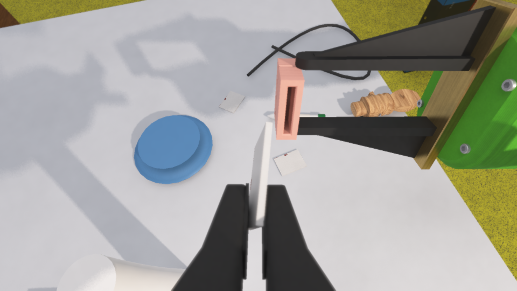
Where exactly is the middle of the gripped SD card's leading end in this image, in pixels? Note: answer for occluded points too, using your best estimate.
(262, 135)
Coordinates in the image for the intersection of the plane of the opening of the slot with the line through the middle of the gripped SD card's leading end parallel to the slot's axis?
(262, 98)
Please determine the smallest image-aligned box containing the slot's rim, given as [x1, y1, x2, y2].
[283, 87, 295, 134]
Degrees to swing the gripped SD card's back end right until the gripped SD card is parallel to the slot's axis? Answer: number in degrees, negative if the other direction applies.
9
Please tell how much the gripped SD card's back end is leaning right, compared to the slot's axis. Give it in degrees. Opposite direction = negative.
-9
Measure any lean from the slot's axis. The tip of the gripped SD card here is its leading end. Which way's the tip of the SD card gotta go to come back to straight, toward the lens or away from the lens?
Away
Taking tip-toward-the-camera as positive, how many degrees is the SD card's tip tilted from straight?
28 degrees
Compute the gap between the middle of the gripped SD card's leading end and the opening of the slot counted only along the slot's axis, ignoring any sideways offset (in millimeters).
27 mm
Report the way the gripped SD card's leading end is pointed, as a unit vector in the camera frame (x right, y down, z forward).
[0.10, -0.93, 0.36]
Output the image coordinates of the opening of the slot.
(289, 112)
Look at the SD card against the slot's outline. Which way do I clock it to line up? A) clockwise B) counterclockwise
B
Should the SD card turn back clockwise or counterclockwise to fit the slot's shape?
counterclockwise
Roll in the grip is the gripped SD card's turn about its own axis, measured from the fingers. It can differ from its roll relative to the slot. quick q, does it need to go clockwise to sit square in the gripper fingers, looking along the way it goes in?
no
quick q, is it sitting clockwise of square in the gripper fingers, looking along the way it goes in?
yes
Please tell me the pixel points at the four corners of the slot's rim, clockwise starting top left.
(287, 87), (295, 87), (290, 134), (283, 134)
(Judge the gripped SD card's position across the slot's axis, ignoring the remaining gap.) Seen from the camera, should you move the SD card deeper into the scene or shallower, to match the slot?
Deeper
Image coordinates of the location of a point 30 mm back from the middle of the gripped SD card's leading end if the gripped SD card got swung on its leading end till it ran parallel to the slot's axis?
(263, 203)
